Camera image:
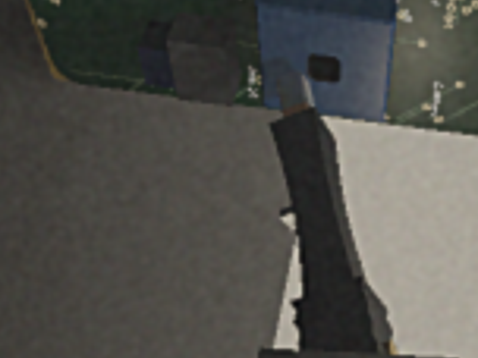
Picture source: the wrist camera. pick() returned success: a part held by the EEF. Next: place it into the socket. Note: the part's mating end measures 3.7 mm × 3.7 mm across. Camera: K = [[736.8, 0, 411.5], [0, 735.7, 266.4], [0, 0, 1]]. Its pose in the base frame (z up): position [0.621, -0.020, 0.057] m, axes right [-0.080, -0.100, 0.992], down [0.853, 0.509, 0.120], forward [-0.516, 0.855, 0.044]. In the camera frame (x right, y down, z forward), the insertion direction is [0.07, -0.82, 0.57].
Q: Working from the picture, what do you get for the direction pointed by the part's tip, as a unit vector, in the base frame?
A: [-0.95, -0.01, -0.31]
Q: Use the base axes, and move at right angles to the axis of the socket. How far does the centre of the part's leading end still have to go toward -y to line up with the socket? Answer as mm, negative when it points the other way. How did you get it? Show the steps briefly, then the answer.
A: Move to the right ≈ 3.6 mm, along [0.01, 0.18, 0.98]
Move away from the viewer ≈ -1.1 mm, along [0.07, 0.98, -0.18]
y: 3.6 × 0.18 + -1.1 × 0.98 = -0.4 mm
So: 0.4
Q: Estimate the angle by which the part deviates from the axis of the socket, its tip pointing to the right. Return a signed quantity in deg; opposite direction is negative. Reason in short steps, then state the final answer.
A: Tip at [292, 82]
30 mm back along its center line: [335, 278]
If it were straight, that would be at [246, 269]
The difference has a component of 89.1 px to the right
At about 9.2 px/mm, that's 89.1 / 9.2 = 9.7 mm
Its tail end leans asin(9.7 / 30) = 19° that way, so its tip points to the left
So: -19
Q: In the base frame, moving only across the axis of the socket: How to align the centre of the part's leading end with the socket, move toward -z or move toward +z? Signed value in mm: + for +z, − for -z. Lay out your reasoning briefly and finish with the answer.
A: Move to the right ≈ 3.6 mm, along [0.01, 0.18, 0.98]
Move away from the viewer ≈ -1.1 mm, along [0.07, 0.98, -0.18]
z: 3.6 × 0.98 + -1.1 × -0.18 = 3.7 mm
So: 3.7
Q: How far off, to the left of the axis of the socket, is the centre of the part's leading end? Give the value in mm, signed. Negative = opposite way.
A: 3.6
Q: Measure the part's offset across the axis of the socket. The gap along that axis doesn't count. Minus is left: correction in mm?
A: 3.6 mm
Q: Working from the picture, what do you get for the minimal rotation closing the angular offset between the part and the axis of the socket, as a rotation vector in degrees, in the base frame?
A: [1, 18, -4]
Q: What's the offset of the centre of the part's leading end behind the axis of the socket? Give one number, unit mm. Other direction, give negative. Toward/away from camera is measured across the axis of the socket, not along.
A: 1.1
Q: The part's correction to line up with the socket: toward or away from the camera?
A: Toward
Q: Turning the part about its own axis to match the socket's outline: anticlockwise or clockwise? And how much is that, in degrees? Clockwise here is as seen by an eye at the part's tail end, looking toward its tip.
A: Hard to tell from this view: somewhere between 46 degrees clockwise and 11 degrees clockwise. A closer look or another angle would help.
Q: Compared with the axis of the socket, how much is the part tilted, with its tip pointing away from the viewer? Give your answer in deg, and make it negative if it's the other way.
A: -1
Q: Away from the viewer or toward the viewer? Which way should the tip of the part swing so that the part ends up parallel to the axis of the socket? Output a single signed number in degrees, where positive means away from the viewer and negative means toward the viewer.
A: 1
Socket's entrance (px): [324, 68]
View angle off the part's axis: 46 degrees
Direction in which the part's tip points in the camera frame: [-0.23, -0.85, 0.47]
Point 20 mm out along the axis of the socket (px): [299, 181]
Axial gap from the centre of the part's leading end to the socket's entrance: 2.9 mm
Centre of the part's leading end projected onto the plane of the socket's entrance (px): [296, 68]
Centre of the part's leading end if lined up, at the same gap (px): [320, 83]
